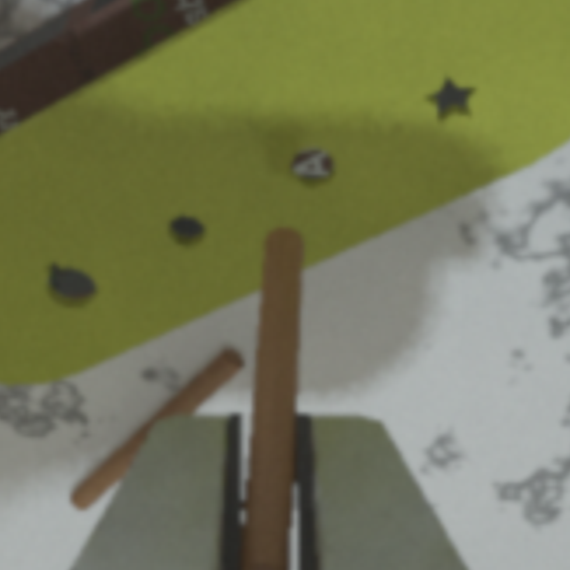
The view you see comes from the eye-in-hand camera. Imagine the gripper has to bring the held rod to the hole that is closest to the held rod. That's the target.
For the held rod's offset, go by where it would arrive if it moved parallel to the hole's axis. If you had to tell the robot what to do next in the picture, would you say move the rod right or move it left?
I'd say move it right.

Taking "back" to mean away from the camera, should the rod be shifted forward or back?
forward
